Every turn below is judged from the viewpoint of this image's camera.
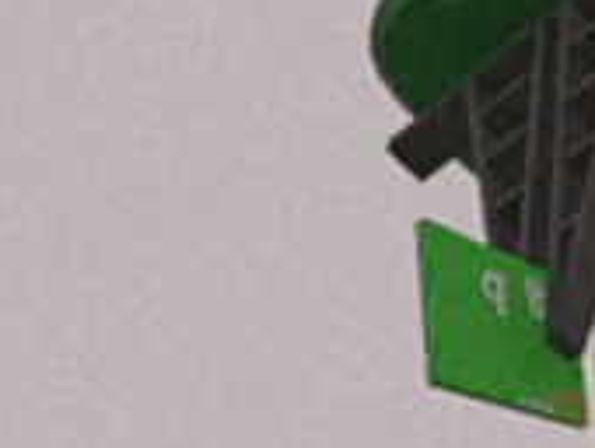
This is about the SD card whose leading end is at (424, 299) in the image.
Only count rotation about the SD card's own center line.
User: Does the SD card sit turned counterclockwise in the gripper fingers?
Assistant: No

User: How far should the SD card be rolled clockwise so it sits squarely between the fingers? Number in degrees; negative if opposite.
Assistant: -9
